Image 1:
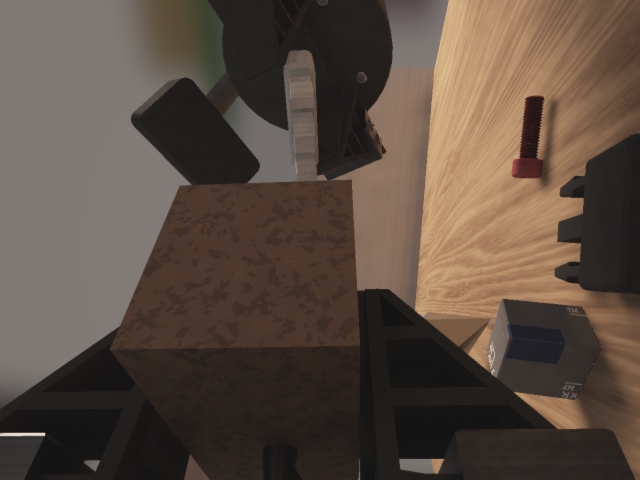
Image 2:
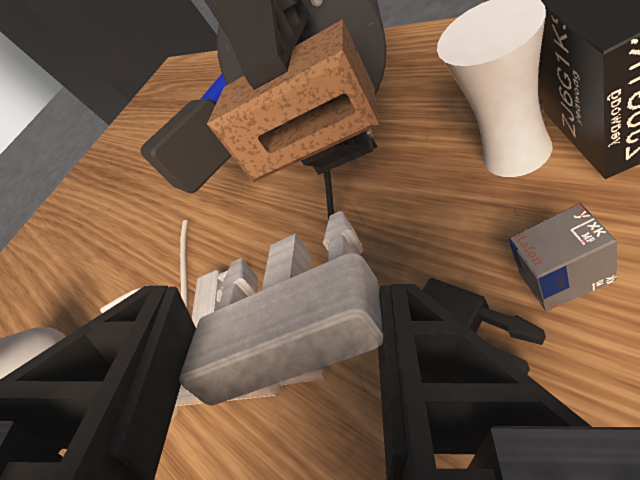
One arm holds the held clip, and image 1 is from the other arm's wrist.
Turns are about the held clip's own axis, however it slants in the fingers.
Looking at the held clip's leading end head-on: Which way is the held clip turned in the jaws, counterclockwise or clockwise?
Clockwise
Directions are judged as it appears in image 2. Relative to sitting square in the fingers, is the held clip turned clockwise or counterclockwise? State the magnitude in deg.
Counterclockwise, 28°
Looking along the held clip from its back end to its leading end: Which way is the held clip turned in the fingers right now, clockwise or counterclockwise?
Counterclockwise
